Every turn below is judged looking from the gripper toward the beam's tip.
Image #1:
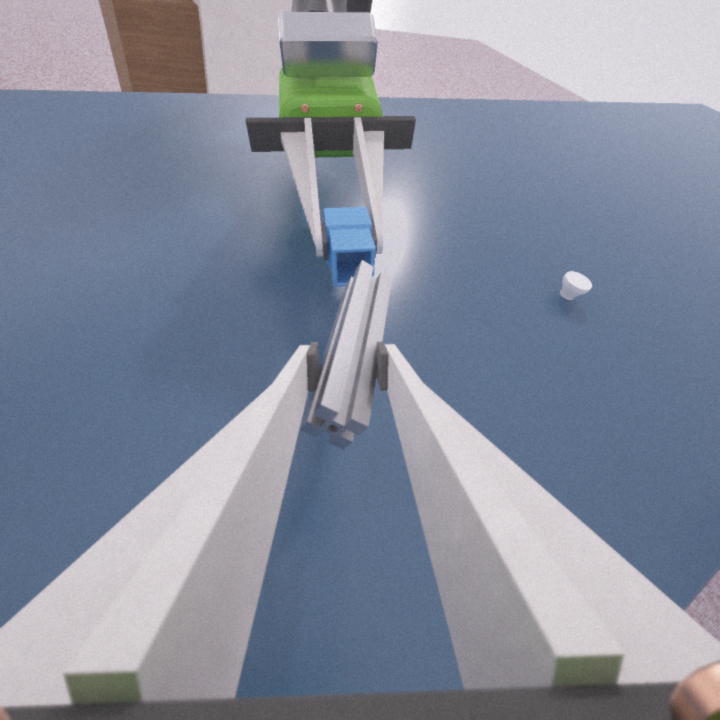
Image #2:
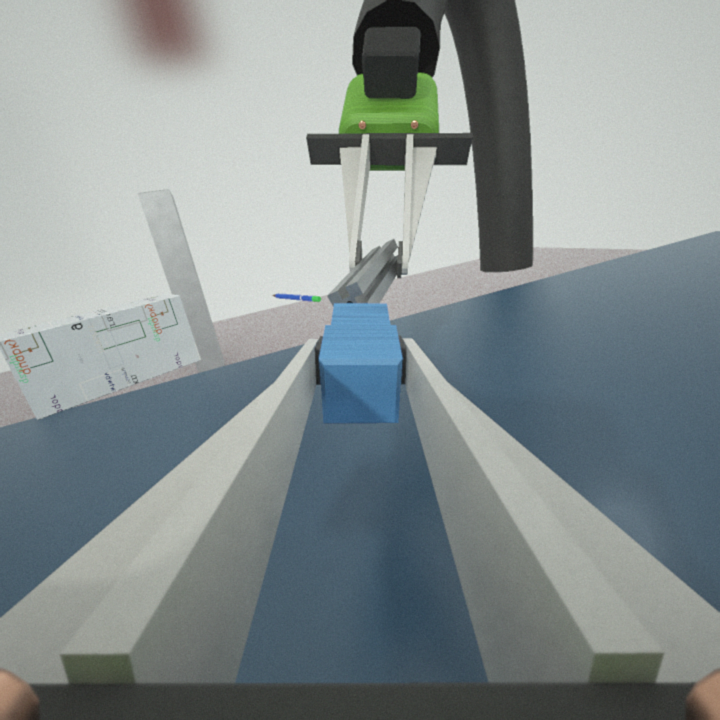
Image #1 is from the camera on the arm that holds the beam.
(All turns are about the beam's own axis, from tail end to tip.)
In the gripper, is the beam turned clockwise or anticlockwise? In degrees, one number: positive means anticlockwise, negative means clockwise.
-28.6

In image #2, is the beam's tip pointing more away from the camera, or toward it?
toward

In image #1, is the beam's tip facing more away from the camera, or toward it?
away
